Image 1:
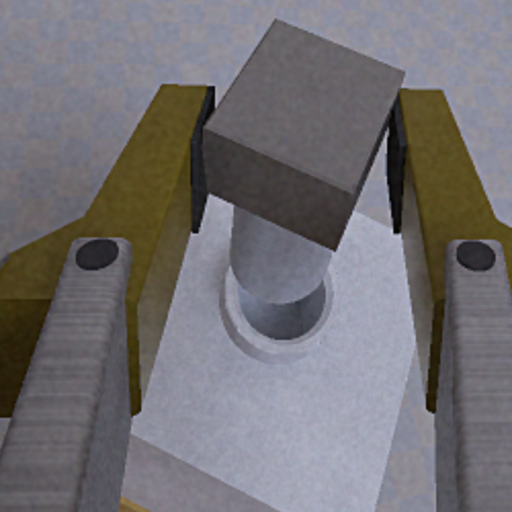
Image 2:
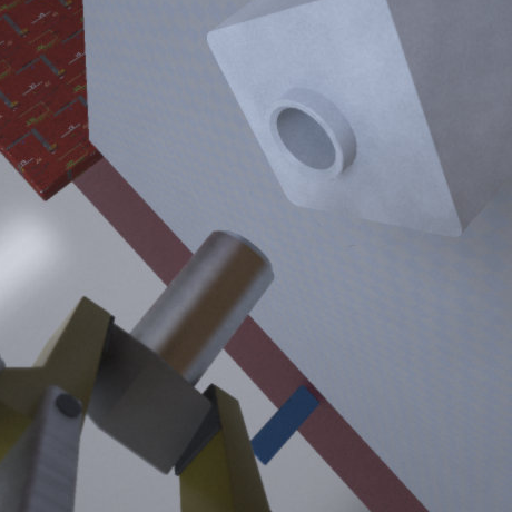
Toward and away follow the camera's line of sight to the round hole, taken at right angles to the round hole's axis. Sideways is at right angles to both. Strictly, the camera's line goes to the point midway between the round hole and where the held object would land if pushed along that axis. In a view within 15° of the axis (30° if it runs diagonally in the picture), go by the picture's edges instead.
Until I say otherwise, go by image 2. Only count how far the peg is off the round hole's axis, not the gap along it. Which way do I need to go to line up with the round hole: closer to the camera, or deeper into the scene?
Deeper into the scene.

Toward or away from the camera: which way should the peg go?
Away from the camera

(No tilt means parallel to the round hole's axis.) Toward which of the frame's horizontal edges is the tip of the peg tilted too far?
Toward the top edge

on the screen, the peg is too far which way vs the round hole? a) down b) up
a

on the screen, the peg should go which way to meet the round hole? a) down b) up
b
